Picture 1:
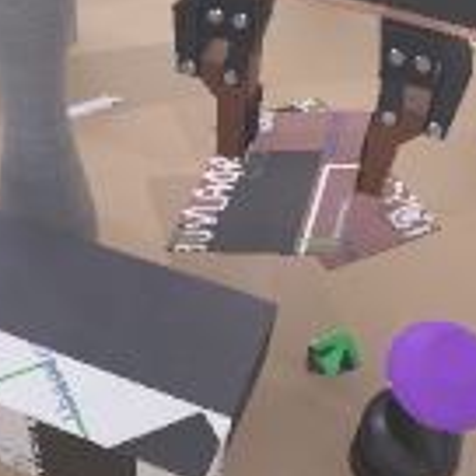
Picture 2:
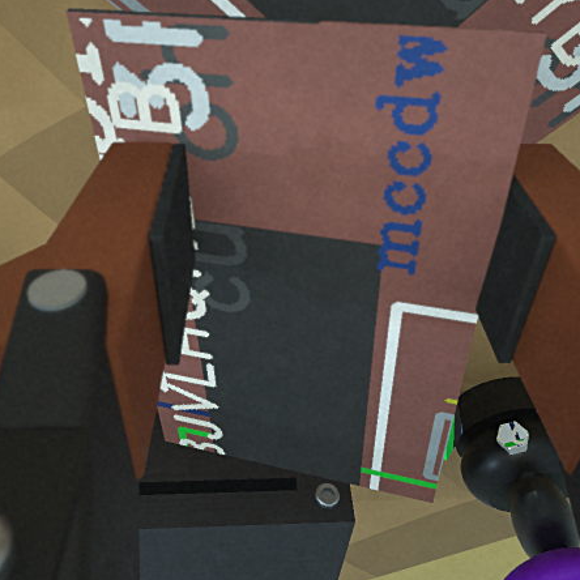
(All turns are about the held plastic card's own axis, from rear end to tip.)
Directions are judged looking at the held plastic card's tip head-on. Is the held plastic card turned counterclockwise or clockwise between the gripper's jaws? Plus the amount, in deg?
counterclockwise, 16.4 degrees
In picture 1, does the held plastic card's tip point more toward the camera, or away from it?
toward
